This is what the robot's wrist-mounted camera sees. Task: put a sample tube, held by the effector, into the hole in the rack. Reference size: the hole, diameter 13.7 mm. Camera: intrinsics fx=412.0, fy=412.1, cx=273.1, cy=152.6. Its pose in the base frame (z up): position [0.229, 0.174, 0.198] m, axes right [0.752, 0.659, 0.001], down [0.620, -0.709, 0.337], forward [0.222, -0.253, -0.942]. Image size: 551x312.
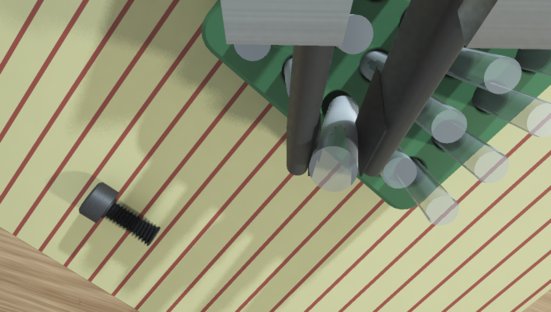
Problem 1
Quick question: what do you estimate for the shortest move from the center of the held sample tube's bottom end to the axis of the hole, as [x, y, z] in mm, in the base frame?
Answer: [0.6, -1.3, 0.0]

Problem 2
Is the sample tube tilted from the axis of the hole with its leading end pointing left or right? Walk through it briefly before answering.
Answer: Leading end at [343, 110]
50 mm back along its center line: [336, 149]
If it were straight, that would be at [372, 153]
The difference has a component of 35.6 px left
At about 3.65 px/mm, that's 35.6 / 3.65 = 9.8 mm
Its back end leans asin(9.8 / 50) = 11° that way, so its leading end points right
Answer: right

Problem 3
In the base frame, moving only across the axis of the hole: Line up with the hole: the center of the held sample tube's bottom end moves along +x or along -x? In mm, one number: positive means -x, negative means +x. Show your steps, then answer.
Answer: Move right ≈ -0.4 mm, along [0.75, 0.66, 0.00]
Move toward the bottom of the picture ≈ 1.3 mm, along [0.66, -0.75, 0.00]
x: -0.4 × 0.75 + 1.3 × 0.66 = 0.6 mm
Answer: -0.6

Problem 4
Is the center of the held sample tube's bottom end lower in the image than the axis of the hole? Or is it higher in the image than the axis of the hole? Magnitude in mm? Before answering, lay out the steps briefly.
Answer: Leading end at [343, 110], hole at [338, 107]
Gap along the axis ≈ 10.8 mm
Pushed straight in, it lands at [339, 103]
Its miss has a component of 3.1 px toward the top of the picture
Scale that way ≈ 2.38 px/mm
Offset = 3.1 / 2.38 = 1.3 mm
Answer: 1.3 mm higher

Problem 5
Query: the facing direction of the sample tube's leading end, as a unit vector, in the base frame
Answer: [0.16, 0.11, -0.98]

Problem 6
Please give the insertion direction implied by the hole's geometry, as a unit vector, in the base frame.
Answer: [0.00, 0.00, -1.00]

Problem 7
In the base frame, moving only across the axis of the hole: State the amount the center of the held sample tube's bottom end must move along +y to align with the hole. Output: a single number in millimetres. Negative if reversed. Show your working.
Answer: Move right ≈ -0.4 mm, along [0.75, 0.66, 0.00]
Move toward the bottom of the picture ≈ 1.3 mm, along [0.66, -0.75, 0.00]
y: -0.4 × 0.66 + 1.3 × -0.75 = -1.2 mm
Answer: -1.2

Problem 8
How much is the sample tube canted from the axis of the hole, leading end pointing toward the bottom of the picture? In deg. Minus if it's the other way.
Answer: 1

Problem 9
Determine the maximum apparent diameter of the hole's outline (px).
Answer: 34

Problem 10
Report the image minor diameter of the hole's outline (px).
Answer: 32

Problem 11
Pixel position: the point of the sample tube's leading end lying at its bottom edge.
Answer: [342, 123]

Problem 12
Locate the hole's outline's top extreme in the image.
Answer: [338, 90]

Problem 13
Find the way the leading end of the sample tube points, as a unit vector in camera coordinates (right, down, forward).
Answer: [0.19, -0.31, 0.93]

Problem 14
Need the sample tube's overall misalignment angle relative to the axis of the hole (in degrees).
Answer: 11
